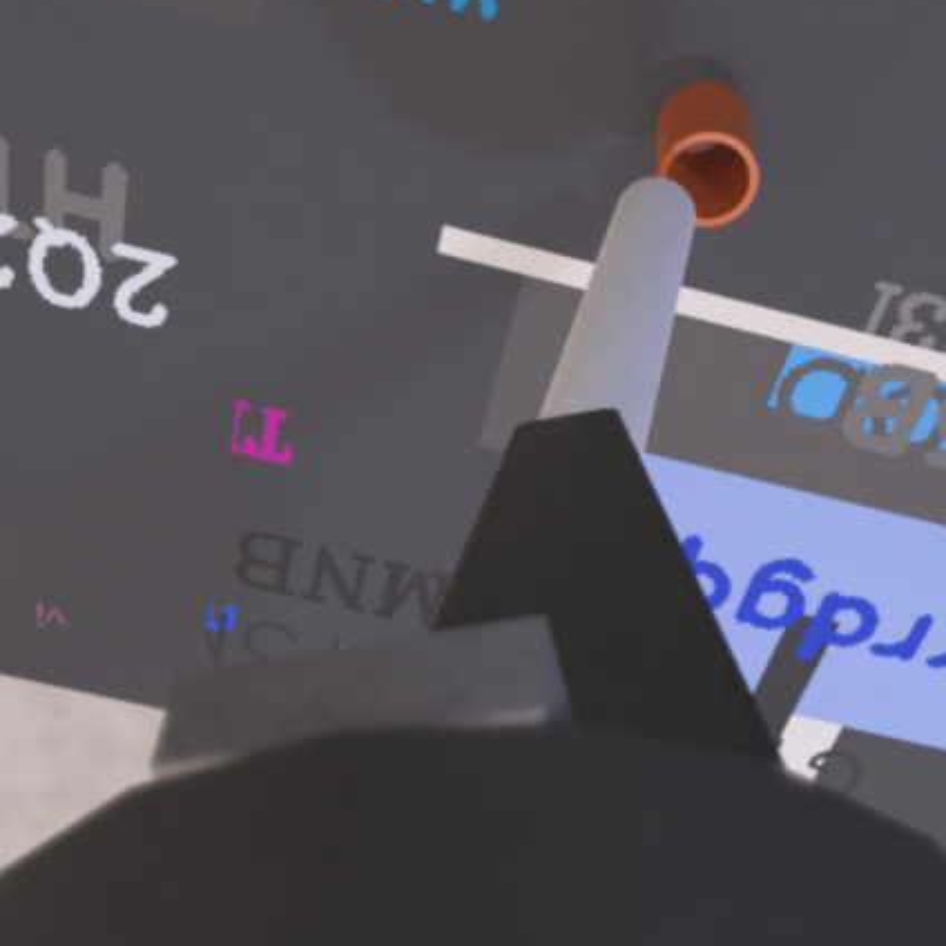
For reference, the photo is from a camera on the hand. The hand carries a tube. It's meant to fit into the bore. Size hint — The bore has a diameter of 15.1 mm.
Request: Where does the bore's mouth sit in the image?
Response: x=707, y=180

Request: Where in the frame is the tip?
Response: x=655, y=216

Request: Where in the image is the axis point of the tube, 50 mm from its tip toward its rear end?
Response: x=620, y=334

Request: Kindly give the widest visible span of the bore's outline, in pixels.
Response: 85 px

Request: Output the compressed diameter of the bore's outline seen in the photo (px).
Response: 78 px

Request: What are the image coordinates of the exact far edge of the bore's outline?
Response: x=708, y=219

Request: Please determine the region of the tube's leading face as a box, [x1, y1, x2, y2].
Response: [615, 177, 695, 254]

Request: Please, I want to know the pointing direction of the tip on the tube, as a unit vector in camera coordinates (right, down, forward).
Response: [0.17, -0.53, 0.83]

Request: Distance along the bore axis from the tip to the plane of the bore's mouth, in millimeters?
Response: 10 mm

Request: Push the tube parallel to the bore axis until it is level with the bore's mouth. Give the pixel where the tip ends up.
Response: x=655, y=191

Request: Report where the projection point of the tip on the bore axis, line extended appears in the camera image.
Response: x=709, y=205

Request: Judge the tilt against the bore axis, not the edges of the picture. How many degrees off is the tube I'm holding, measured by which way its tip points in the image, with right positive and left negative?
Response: 5°

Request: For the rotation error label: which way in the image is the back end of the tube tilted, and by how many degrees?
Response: Left, 5°

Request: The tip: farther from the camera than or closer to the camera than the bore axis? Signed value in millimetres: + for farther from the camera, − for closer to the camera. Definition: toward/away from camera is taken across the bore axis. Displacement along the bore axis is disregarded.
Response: 1

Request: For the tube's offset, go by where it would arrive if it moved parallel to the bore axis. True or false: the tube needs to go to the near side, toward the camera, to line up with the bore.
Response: True

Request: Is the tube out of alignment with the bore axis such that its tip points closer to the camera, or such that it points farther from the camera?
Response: farther

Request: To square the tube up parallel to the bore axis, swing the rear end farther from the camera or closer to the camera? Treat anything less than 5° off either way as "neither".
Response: farther
